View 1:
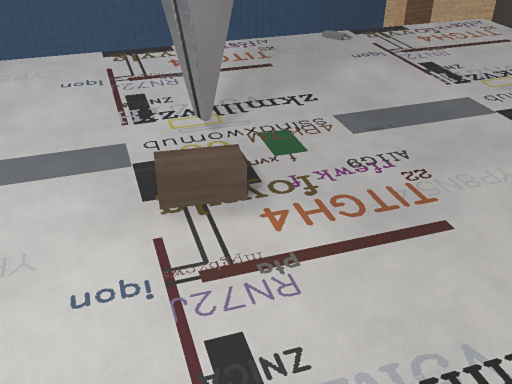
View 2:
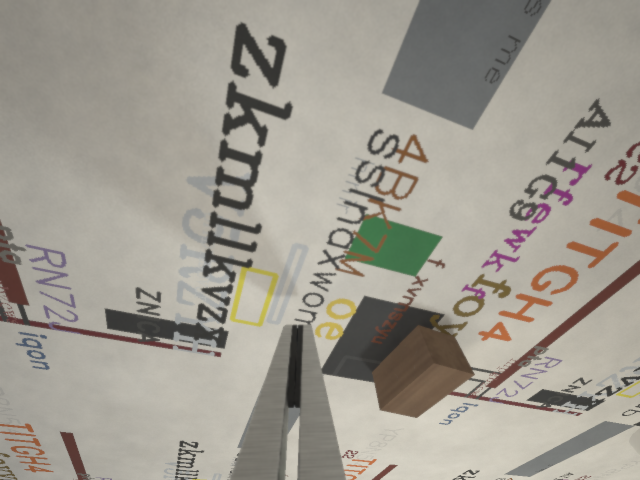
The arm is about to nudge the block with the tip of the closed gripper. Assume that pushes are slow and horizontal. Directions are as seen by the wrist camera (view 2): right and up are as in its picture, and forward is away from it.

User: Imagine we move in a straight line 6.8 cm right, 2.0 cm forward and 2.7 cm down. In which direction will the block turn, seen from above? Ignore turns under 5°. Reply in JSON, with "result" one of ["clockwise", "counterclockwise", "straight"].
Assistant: {"result": "clockwise"}

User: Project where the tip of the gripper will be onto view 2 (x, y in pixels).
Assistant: (432, 367)

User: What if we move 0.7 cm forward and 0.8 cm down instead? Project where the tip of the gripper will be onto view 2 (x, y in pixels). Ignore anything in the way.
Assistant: (299, 338)
